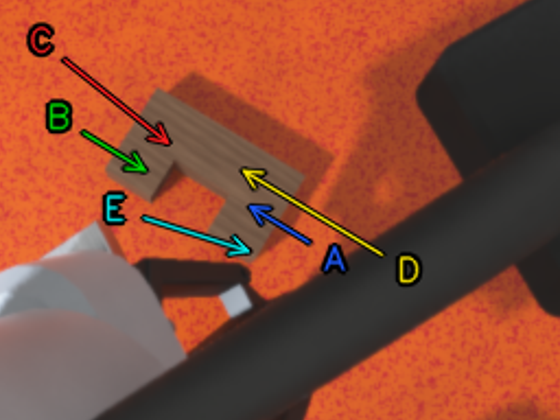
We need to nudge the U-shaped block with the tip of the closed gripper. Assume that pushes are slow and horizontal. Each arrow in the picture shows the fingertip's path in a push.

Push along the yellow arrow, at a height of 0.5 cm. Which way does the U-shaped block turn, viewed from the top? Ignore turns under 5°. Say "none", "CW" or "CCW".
CCW
